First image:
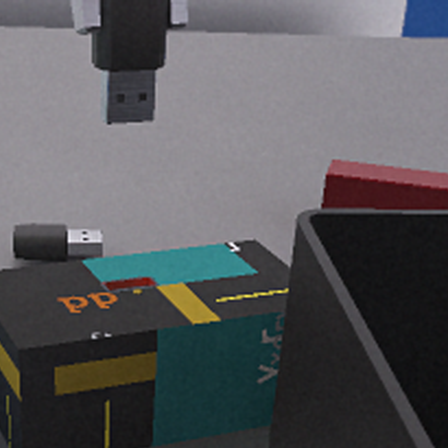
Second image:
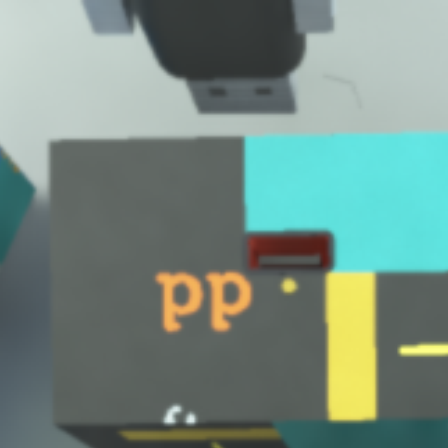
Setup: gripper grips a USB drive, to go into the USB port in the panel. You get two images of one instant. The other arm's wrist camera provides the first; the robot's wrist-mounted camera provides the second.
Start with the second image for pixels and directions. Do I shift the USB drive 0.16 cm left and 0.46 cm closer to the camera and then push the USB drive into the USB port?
Yes. It's already straight, so go ahead.
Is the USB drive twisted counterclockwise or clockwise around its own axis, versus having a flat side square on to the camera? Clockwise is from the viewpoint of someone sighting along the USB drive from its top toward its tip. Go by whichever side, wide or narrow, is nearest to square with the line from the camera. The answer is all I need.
Clockwise
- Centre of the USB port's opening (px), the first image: [129, 284]
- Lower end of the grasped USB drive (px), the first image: [127, 120]
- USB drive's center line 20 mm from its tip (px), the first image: [129, 28]
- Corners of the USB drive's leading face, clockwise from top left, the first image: [100, 119], [147, 116], [154, 121], [106, 124]
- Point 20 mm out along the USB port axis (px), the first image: [132, 206]
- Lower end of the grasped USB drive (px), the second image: [248, 96]
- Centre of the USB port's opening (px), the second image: [288, 252]
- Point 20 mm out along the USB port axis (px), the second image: [270, 200]
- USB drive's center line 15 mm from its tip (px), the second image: [225, 26]
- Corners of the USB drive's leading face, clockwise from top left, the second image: [198, 77], [297, 76], [298, 114], [198, 115]
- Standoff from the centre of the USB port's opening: 3.89 cm
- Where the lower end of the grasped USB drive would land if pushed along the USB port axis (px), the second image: [288, 220]
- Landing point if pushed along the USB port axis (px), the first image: [123, 276]
